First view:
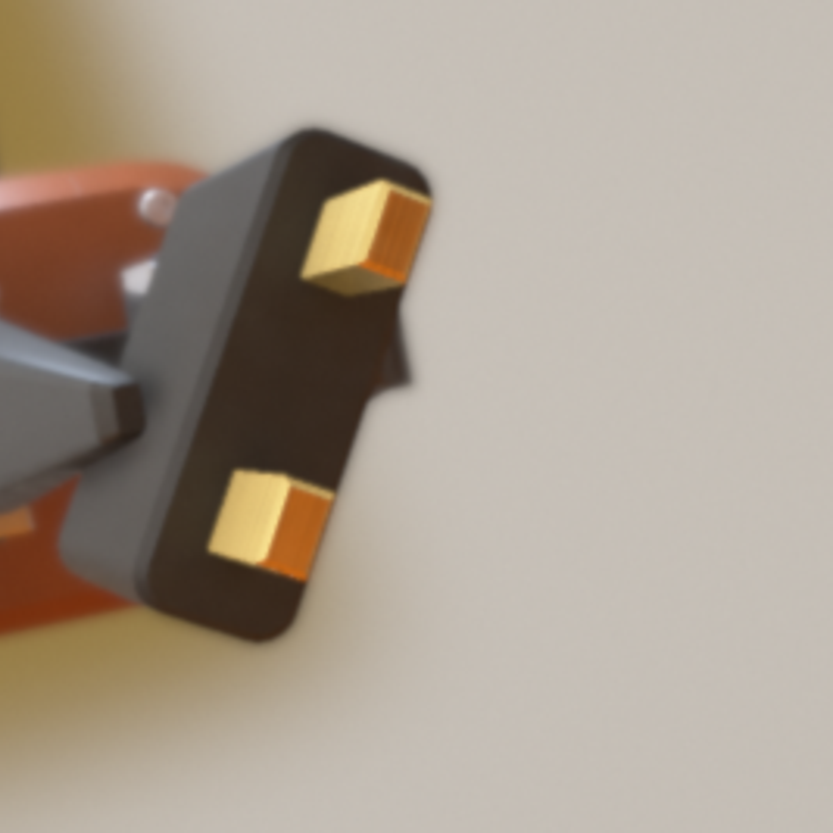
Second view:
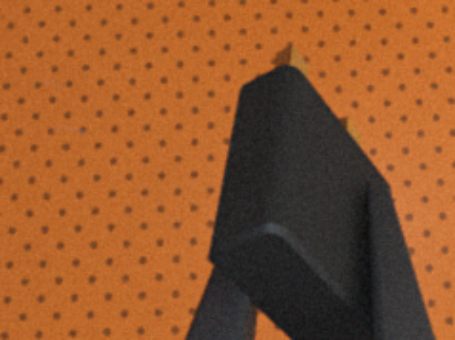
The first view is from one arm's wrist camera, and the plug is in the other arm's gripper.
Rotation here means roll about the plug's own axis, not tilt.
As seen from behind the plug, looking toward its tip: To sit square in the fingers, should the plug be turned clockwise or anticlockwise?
Clockwise
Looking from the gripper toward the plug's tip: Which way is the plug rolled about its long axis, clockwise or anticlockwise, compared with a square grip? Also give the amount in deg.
29.7° anticlockwise
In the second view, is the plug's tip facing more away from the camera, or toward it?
Away
